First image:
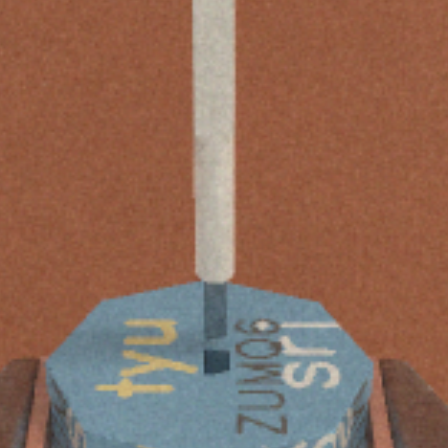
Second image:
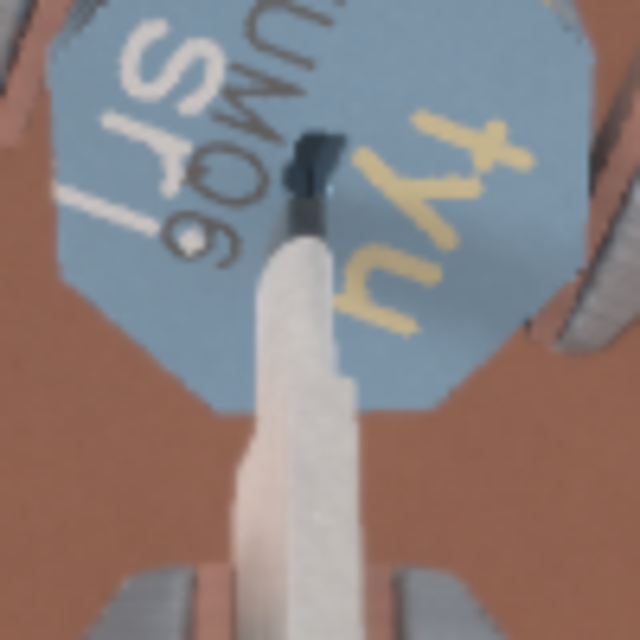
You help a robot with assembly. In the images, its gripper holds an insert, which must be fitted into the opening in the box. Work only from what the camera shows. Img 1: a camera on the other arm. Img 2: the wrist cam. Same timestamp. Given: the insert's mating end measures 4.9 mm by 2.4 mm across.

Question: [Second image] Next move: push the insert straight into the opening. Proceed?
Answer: Not yet. Tilt the insert's rear end 3 degrees right and 7 degrees to the near side, pivoting on its tip. Shift the insert 1.5 mm right and 3.0 mm to the near side. Then slide it straight in.
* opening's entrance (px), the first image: (216, 360)
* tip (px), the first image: (215, 330)
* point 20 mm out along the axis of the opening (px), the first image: (217, 187)
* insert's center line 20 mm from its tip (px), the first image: (213, 146)
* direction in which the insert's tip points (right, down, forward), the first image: [-0.01, 0.88, 0.48]
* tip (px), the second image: (294, 227)
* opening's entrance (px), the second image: (312, 167)
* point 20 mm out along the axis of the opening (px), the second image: (329, 299)
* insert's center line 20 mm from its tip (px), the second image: (295, 408)
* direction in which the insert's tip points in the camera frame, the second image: [-0.05, -0.63, 0.77]
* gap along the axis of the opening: 1.6 mm
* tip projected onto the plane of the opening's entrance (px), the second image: (293, 217)
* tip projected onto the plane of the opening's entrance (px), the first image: (215, 343)
